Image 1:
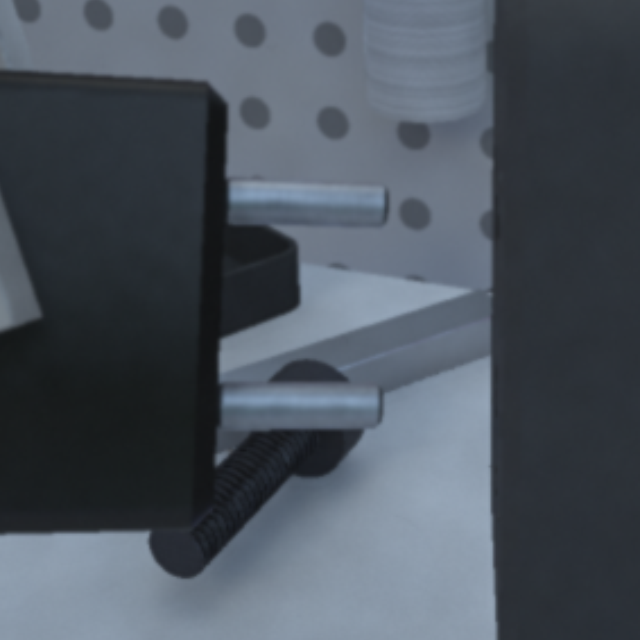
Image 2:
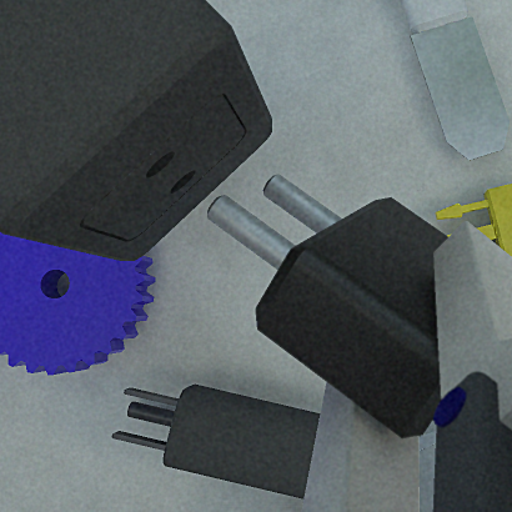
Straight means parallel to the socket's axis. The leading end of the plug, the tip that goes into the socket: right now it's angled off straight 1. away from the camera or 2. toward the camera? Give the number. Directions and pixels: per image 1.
1
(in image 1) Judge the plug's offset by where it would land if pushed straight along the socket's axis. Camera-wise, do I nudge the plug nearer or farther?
farther
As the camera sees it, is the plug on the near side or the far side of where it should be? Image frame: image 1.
the near side
